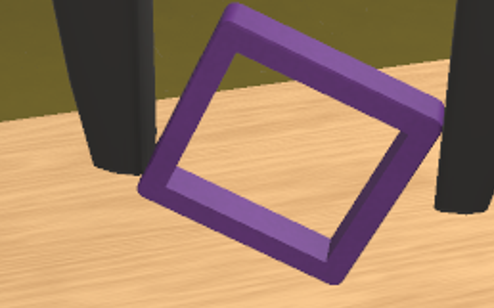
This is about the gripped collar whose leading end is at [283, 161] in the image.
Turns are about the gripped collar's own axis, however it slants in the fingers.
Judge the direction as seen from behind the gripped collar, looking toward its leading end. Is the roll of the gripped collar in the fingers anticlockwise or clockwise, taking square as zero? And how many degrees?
anticlockwise, 23°

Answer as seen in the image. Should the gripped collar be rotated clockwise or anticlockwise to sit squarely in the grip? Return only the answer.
anticlockwise

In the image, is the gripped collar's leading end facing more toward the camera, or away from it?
toward
